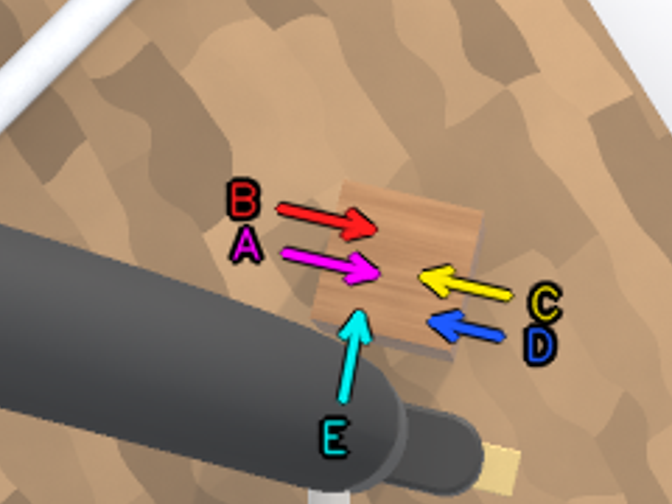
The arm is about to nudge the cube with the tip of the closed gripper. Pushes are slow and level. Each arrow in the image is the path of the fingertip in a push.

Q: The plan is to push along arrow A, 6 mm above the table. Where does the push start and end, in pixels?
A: From (285, 253) to (373, 273)

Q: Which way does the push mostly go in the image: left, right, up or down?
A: right

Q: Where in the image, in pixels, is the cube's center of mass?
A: (400, 273)

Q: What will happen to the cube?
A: It slides along with almost no turn.
